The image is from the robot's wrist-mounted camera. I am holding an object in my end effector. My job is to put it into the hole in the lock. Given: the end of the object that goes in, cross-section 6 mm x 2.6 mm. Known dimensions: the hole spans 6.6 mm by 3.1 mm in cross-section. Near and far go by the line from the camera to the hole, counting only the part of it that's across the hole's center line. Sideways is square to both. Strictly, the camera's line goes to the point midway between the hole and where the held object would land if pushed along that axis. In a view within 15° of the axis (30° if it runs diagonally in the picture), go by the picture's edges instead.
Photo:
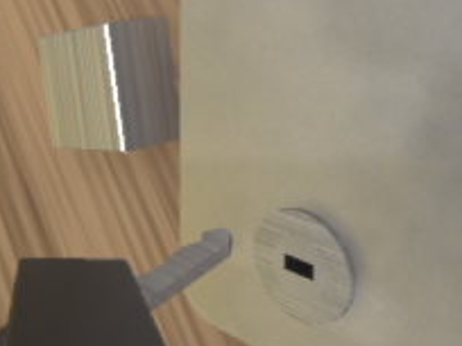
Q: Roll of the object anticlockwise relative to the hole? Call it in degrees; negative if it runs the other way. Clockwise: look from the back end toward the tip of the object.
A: -2
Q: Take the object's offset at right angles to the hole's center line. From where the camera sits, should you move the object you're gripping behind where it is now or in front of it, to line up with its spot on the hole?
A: Behind
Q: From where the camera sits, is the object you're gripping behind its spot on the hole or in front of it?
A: In front
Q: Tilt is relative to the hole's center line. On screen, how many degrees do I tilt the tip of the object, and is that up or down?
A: 11°, down
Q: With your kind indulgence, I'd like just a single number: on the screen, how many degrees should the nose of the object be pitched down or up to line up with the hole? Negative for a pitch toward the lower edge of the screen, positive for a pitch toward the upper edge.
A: -11°
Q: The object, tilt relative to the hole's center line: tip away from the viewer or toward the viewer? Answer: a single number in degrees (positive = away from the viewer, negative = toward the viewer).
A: -8
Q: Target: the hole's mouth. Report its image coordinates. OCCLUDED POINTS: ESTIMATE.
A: (298, 266)
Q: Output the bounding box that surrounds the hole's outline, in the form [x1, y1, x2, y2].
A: [283, 252, 314, 281]
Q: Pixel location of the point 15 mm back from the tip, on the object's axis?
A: (164, 278)
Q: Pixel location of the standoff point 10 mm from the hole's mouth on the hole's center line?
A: (262, 281)
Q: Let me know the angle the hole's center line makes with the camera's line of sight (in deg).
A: 43°
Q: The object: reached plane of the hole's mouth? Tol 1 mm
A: no
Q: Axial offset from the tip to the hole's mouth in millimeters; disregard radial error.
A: 17.6 mm
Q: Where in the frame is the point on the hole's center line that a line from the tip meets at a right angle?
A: (233, 294)
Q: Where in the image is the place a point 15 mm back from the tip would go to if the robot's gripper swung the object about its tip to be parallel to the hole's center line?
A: (162, 258)
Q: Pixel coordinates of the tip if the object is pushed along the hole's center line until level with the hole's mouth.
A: (294, 211)
